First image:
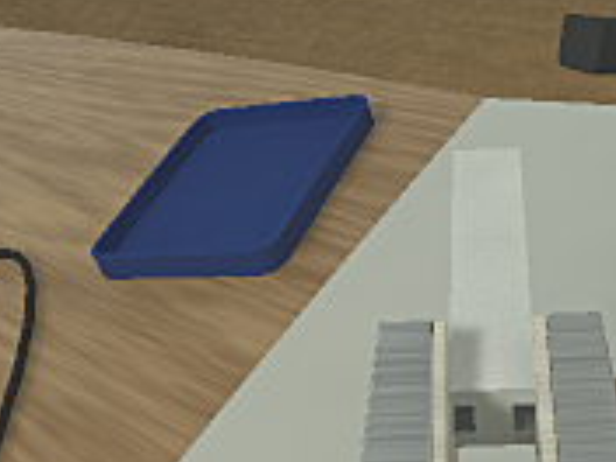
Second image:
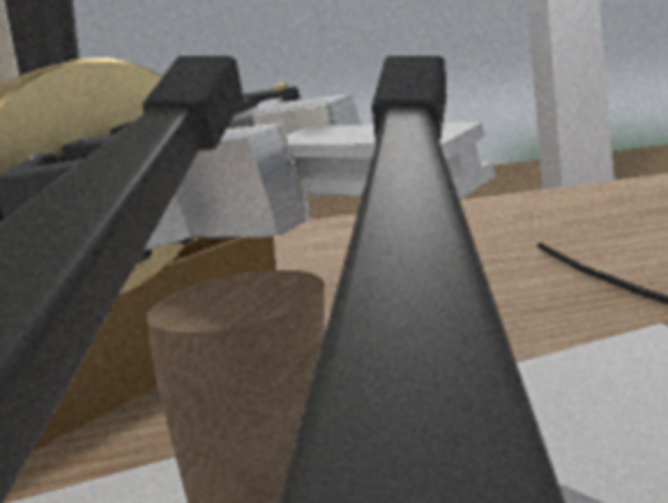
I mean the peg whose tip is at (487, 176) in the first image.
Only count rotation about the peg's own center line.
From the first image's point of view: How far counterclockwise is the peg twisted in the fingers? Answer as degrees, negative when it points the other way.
0
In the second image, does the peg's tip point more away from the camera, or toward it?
toward
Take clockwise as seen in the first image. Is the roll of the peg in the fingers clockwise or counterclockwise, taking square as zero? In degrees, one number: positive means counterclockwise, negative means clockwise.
0
